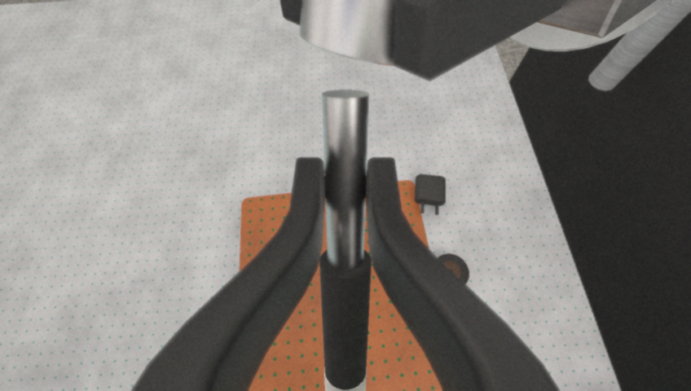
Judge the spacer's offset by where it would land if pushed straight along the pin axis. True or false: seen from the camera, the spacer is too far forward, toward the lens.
False

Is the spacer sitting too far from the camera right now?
Yes

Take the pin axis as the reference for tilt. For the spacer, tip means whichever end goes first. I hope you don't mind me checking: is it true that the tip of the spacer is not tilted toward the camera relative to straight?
Yes

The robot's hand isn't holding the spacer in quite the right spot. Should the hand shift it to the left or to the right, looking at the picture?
It should shift it to the left.

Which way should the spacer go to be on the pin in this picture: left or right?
left

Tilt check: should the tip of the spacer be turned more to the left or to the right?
right

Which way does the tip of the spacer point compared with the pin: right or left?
Left

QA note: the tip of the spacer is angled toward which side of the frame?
Left
